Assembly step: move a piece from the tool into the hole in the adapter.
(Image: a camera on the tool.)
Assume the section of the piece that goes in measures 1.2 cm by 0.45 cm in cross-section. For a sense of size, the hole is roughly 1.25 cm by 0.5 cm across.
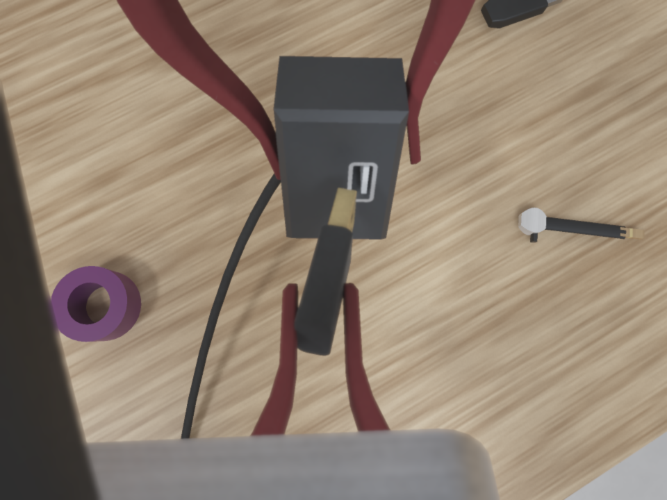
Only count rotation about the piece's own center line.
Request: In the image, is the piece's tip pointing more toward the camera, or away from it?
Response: Away
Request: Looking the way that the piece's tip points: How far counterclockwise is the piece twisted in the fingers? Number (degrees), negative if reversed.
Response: -0.1
